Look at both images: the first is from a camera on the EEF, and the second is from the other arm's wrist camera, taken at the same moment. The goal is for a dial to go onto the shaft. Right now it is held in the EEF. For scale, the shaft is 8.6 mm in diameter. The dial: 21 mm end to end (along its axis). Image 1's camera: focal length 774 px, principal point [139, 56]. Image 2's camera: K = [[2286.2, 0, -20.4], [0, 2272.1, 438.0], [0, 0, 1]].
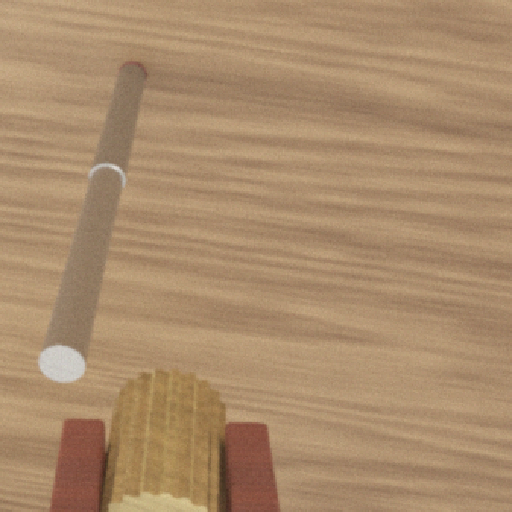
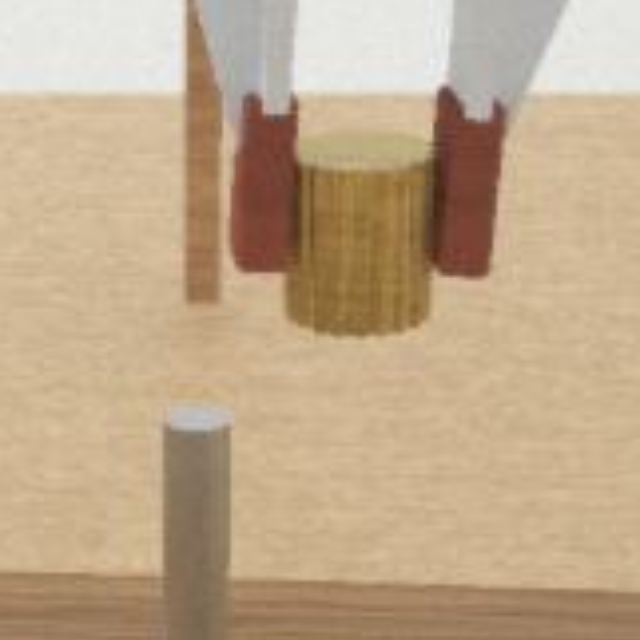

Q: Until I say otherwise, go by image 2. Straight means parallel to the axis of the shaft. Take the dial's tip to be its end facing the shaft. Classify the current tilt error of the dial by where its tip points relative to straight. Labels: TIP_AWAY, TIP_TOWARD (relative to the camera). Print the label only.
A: TIP_AWAY
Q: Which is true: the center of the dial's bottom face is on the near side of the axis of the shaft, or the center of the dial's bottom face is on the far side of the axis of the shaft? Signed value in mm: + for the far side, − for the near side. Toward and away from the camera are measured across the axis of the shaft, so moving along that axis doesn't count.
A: 6.0
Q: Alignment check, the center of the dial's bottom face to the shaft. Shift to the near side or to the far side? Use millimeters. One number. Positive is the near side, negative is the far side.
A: 6.0
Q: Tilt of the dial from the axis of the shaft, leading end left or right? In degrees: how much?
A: right, 0.4°
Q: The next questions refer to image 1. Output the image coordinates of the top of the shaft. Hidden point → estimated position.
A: [61, 364]
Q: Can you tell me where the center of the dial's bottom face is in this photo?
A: [170, 409]
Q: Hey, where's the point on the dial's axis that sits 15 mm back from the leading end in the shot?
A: [163, 494]
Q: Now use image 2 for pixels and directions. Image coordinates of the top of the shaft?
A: [196, 418]
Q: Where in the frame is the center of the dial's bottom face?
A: [357, 311]
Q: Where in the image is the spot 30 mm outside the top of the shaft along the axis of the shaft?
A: [197, 191]
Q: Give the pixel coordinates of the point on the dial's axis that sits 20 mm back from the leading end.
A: [360, 160]
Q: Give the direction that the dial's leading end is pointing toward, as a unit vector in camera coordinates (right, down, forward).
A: [0.04, 0.91, 0.40]
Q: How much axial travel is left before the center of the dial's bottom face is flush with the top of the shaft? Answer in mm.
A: 12.6 mm
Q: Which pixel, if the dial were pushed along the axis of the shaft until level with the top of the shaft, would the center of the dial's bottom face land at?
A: [354, 404]
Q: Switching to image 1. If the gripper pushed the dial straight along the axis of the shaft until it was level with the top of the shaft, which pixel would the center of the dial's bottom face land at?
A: [173, 353]
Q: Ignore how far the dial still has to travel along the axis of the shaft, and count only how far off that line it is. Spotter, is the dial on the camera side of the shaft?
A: Yes
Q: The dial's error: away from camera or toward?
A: Toward the camera.
